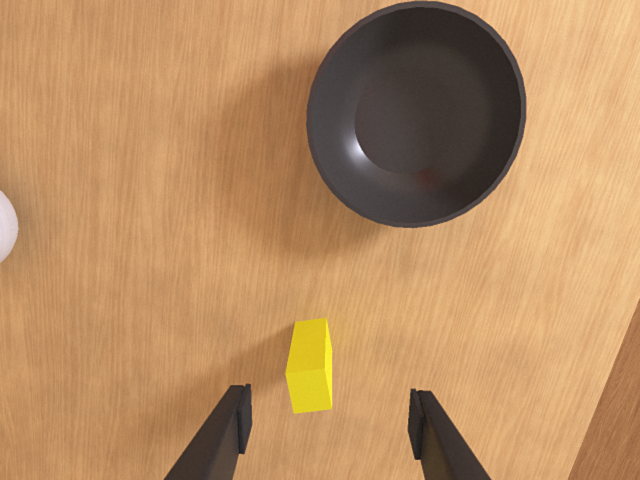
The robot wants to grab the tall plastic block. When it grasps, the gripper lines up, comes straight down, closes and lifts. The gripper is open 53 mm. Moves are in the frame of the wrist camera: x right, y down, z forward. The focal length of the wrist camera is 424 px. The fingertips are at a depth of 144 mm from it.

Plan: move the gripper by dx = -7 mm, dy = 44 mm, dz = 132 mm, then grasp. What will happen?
A finger catches its edge, and pushes it aside.

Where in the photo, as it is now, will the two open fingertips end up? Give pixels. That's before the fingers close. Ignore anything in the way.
[274, 393] and [355, 395]

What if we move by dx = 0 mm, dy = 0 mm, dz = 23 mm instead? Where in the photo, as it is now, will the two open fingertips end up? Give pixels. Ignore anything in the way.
[261, 381] and [396, 385]

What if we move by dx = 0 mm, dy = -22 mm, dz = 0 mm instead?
[251, 339] and [408, 343]

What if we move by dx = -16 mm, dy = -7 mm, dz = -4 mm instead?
[201, 387] and [363, 391]

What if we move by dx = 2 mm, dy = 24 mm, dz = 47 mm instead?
[272, 418] and [390, 421]

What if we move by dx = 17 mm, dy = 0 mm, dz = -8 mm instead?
[299, 413] and [466, 418]

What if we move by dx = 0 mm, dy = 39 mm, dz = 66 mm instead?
[273, 431] and [380, 435]

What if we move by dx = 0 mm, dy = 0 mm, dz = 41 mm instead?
[266, 368] and [389, 371]
